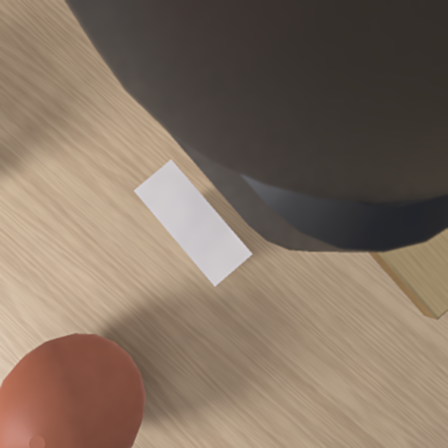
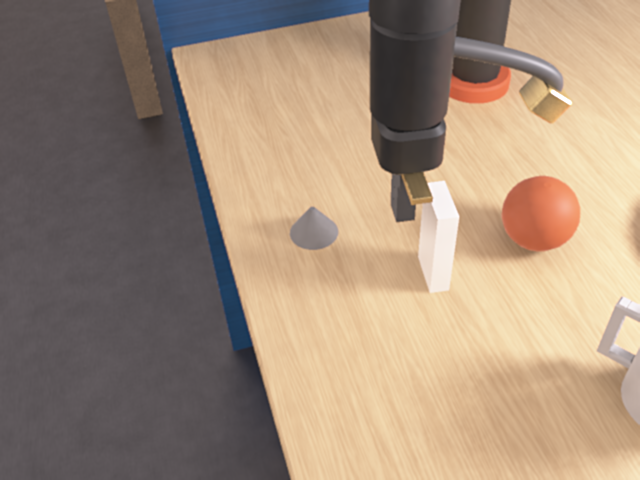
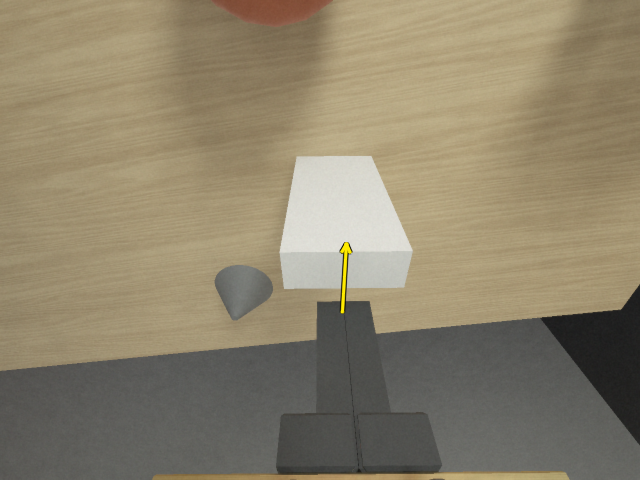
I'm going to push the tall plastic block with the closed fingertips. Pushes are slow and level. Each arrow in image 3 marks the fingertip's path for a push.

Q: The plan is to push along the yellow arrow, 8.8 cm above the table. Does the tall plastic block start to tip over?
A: Yes
